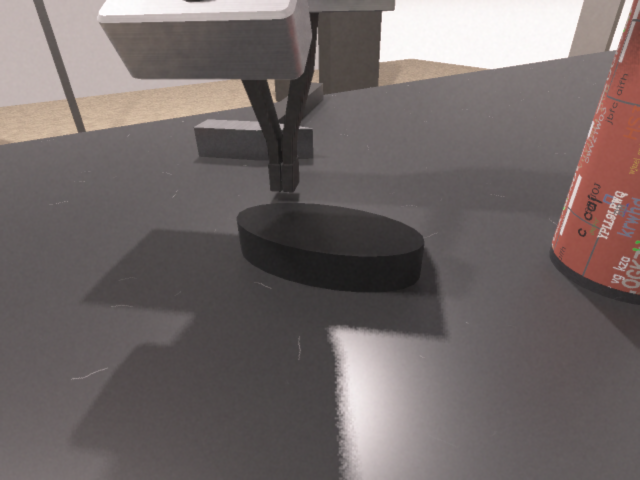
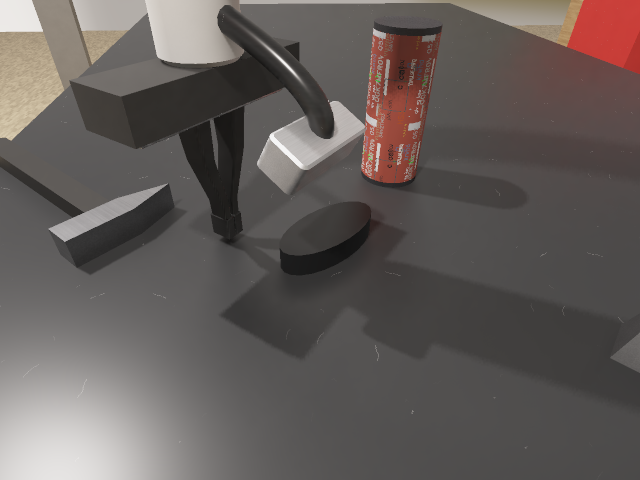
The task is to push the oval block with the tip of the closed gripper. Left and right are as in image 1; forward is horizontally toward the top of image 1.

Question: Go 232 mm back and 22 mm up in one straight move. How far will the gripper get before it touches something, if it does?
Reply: About 39 mm
